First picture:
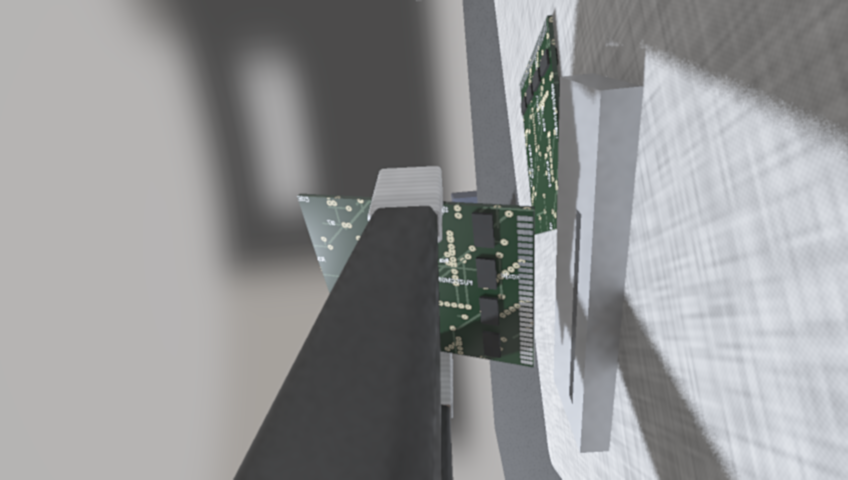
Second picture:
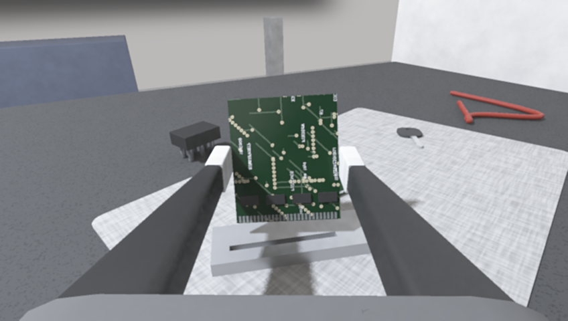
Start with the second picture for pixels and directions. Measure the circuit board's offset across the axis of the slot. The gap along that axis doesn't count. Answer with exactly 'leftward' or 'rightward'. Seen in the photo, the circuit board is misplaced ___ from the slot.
rightward

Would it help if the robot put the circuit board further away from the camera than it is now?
No

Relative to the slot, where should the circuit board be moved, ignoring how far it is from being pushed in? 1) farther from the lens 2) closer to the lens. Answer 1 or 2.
2

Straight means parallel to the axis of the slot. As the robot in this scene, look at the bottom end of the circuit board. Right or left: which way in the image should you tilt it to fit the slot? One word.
left

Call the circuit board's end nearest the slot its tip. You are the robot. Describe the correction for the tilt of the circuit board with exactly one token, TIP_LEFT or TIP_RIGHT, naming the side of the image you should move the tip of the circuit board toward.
TIP_LEFT

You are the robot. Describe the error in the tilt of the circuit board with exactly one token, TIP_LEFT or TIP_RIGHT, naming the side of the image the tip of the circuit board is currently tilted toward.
TIP_RIGHT

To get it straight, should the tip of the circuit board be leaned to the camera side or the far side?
Lean it 19° to the far side.

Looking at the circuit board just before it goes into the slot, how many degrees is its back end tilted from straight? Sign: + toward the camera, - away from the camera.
-19°

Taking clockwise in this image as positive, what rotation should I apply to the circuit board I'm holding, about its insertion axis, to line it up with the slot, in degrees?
-10°

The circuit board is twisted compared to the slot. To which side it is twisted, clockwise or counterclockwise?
Clockwise

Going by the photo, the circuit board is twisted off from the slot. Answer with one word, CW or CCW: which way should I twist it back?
CCW
